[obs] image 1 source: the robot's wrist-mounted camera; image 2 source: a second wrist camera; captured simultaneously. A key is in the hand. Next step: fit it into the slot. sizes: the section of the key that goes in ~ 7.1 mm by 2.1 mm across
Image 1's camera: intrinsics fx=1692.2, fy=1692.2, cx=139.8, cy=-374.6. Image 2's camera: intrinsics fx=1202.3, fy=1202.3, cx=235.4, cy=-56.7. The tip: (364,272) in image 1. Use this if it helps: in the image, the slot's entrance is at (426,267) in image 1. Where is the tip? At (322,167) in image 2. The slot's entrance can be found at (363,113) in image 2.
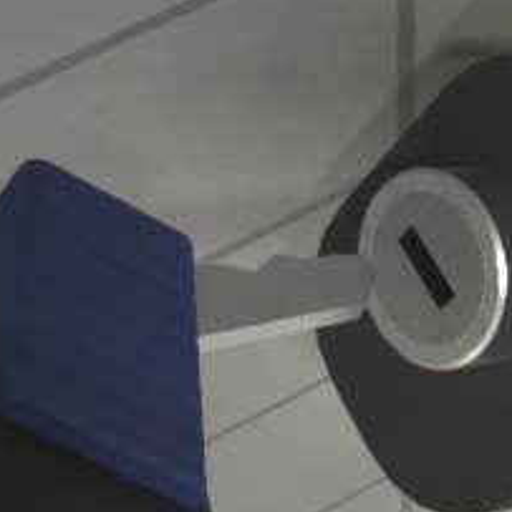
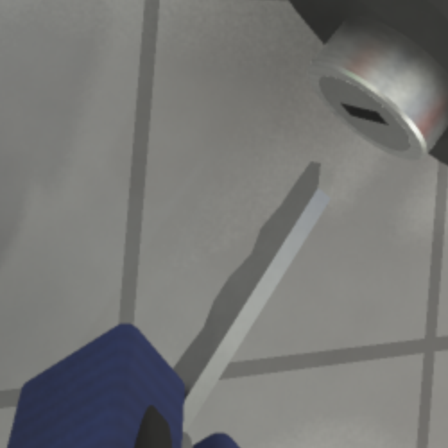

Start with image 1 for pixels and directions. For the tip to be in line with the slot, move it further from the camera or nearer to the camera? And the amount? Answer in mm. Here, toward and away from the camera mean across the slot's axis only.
0.0 mm
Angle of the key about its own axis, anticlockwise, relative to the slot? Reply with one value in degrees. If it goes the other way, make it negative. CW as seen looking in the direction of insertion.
+6
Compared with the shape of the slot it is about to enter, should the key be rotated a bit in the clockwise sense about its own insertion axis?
Yes
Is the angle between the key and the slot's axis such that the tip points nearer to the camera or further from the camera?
Nearer
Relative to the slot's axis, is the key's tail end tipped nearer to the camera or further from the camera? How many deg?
4° further
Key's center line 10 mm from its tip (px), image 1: (280,288)
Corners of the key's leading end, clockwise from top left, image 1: (363,254), (377,273), (366,290), (352,270)
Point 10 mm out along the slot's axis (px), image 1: (351,273)
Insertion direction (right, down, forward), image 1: [0.75, 0.18, 0.63]
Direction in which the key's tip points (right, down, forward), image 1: [0.79, 0.09, 0.60]
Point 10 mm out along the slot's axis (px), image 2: (313,178)
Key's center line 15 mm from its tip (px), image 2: (251,279)
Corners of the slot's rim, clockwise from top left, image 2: (339,102), (377,111), (389,125), (350,115)
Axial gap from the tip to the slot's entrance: 8.3 mm
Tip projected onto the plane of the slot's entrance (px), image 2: (363,113)
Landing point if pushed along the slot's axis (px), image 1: (426,266)
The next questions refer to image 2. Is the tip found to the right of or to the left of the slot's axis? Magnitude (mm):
0.0 mm
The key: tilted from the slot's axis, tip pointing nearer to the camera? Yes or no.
Yes
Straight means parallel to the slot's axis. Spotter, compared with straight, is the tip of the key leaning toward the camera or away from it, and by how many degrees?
Toward the camera, 2°
